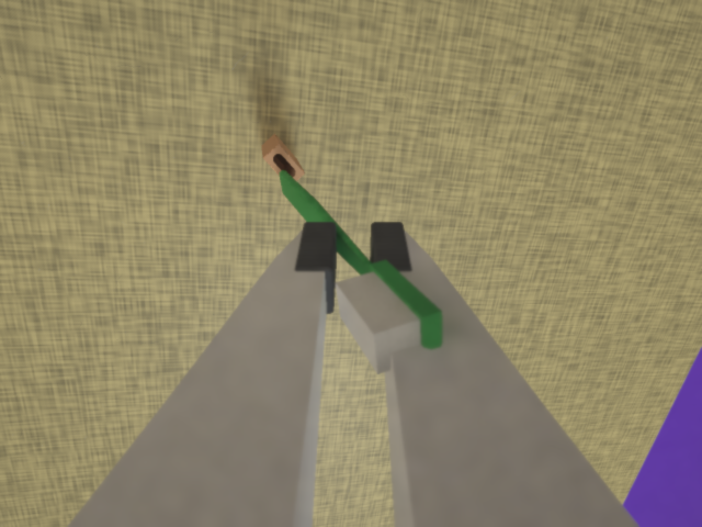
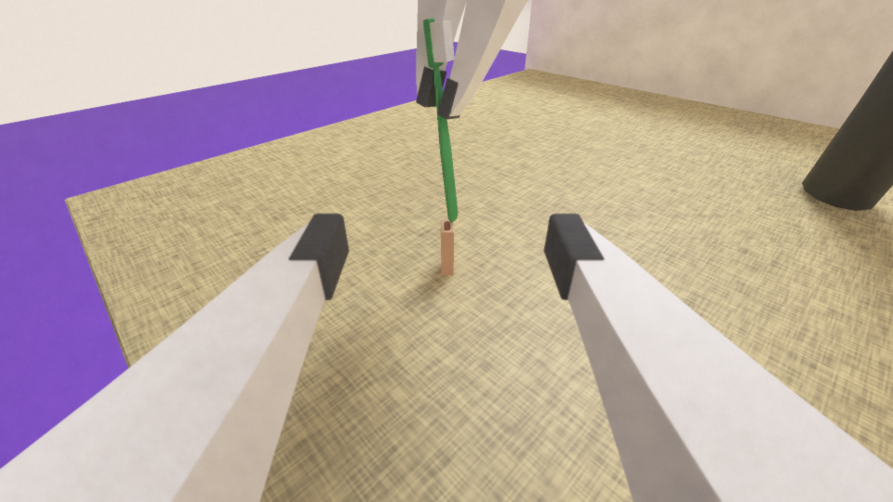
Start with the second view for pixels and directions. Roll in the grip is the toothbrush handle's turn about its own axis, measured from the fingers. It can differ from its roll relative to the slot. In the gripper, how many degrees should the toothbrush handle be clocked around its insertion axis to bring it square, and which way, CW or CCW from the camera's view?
6.7° CW
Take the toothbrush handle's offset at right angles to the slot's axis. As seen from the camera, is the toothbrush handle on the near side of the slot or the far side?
far
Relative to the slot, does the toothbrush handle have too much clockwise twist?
Yes.
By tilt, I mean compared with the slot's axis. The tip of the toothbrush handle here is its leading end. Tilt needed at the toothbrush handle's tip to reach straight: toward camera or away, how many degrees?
Away, 5.8°
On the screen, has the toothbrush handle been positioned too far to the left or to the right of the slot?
It has been positioned too far to the right.
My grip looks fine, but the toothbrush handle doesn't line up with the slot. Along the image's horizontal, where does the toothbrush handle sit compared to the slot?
To the right of it.
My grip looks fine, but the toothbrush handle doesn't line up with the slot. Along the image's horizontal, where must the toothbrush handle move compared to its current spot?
To the left of it.
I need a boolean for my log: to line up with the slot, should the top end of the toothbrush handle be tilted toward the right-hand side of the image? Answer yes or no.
yes
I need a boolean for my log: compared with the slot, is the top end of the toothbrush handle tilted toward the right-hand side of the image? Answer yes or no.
no
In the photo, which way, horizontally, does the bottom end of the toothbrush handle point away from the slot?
Right
